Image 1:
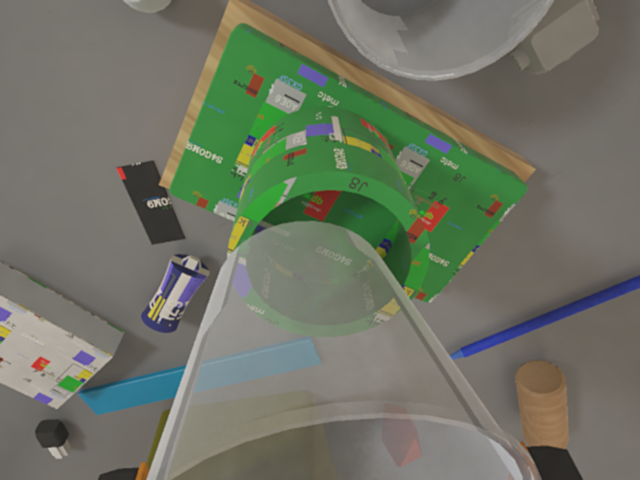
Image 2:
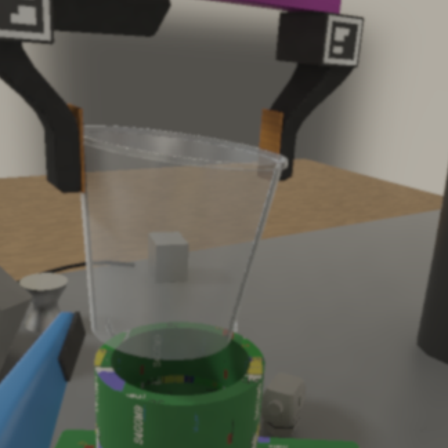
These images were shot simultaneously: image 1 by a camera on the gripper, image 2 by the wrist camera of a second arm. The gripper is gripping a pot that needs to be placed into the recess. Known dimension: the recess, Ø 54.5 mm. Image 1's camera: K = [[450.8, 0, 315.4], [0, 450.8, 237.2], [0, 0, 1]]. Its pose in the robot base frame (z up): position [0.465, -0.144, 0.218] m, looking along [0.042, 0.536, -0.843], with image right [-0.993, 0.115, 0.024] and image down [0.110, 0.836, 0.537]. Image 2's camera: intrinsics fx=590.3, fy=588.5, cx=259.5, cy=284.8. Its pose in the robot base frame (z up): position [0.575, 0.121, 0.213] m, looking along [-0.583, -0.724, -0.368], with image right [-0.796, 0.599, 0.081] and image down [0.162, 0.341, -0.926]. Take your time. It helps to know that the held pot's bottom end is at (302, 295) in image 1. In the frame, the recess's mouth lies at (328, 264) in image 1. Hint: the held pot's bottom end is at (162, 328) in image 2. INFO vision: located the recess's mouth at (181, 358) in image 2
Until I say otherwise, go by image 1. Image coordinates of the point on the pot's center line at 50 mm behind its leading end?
(324, 448)
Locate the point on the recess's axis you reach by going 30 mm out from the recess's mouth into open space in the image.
(334, 328)
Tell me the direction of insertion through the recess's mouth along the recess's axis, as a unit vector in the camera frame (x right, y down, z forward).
[-0.02, -0.54, 0.84]
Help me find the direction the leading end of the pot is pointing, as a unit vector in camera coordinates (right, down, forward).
[-0.11, -0.53, 0.84]
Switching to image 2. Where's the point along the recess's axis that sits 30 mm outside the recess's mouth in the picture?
(184, 288)
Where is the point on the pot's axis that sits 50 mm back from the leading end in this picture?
(176, 198)
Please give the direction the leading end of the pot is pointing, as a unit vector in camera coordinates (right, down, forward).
[-0.15, 0.94, 0.32]
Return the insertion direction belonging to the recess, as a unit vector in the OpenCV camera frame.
[-0.08, 0.93, 0.37]
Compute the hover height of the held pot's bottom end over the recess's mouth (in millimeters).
15.0 mm
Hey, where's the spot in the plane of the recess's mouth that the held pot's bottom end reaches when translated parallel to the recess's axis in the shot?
(161, 363)
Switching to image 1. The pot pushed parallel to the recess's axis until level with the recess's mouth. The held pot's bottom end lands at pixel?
(302, 266)
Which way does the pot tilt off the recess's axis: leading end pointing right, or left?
left
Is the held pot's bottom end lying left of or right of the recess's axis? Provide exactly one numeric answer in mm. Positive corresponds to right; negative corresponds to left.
-8.6
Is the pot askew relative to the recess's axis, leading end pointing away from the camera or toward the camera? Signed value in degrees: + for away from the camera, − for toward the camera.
0
